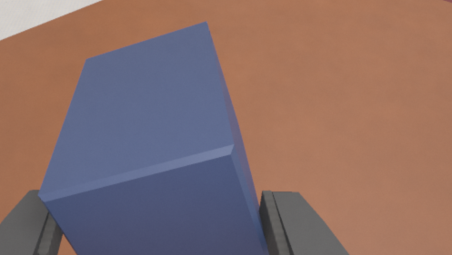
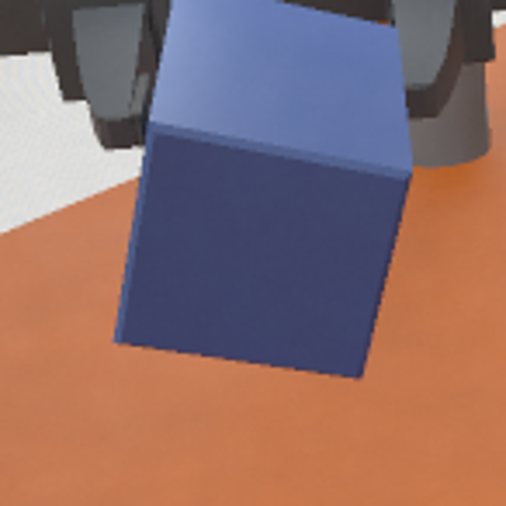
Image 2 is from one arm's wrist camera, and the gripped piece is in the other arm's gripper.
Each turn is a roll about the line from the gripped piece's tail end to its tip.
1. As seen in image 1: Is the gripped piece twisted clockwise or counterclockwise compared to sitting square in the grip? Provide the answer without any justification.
counterclockwise
